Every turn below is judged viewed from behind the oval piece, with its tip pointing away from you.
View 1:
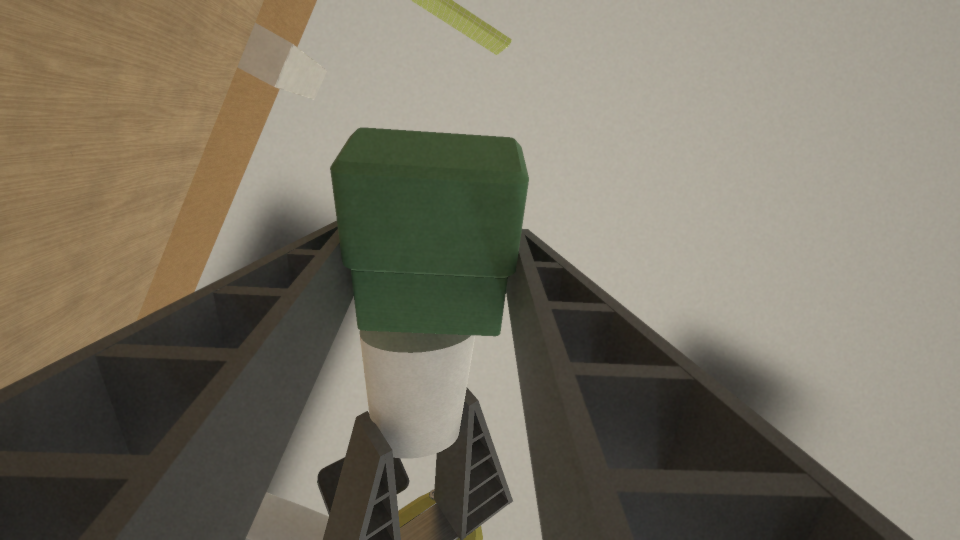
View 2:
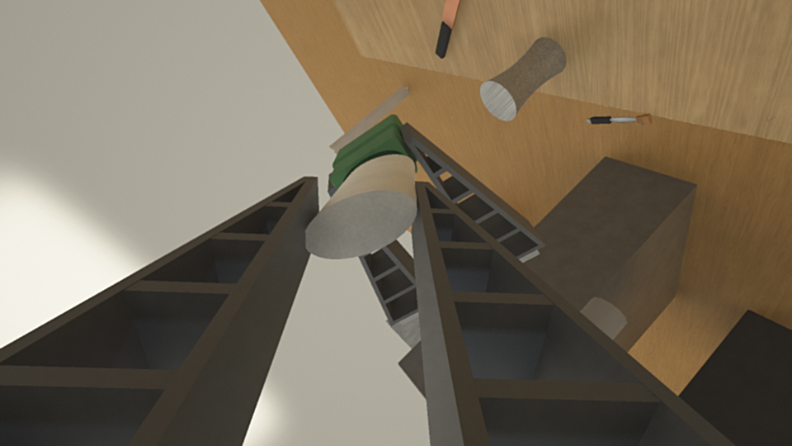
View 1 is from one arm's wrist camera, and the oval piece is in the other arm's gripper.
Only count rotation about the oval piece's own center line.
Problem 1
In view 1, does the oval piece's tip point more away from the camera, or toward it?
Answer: toward

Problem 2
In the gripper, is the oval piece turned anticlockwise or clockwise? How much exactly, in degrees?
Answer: 25.3° anticlockwise
